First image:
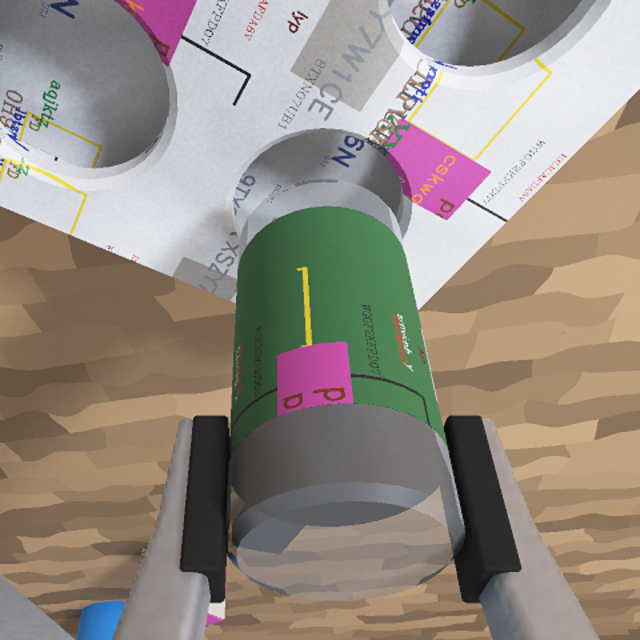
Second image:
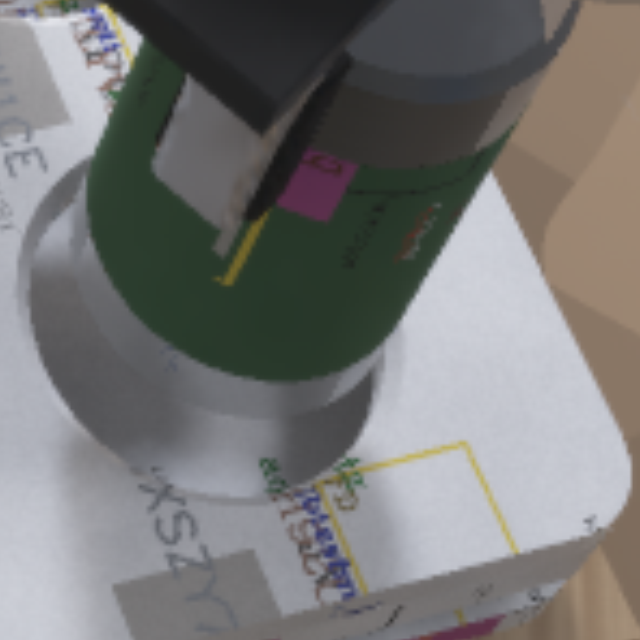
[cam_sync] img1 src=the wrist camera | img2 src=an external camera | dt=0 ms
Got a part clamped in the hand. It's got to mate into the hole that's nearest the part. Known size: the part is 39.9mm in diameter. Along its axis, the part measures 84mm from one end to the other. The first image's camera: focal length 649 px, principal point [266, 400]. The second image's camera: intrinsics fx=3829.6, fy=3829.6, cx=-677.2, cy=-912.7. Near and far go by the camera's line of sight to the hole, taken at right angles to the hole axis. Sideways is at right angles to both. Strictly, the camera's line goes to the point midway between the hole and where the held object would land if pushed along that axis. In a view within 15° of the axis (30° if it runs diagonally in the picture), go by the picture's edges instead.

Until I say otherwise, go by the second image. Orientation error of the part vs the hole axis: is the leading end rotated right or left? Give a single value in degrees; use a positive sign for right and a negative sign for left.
0
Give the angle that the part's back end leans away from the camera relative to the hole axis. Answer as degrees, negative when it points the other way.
0
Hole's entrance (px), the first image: [317, 217]
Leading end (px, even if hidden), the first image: [319, 246]
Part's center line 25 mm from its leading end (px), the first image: [324, 315]
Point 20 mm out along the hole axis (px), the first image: [321, 266]
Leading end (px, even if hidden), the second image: [228, 268]
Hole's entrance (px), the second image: [209, 314]
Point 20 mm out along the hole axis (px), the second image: [246, 243]
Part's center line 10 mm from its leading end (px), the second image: [246, 231]
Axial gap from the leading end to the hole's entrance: 13 mm
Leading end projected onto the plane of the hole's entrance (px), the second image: [204, 313]
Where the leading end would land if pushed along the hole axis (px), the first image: [316, 216]
